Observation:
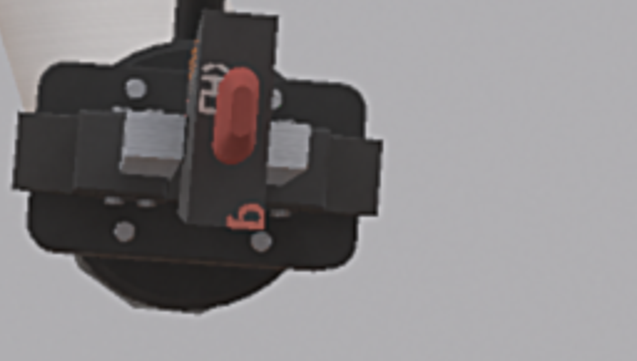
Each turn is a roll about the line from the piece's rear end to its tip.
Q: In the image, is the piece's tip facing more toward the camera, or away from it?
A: toward
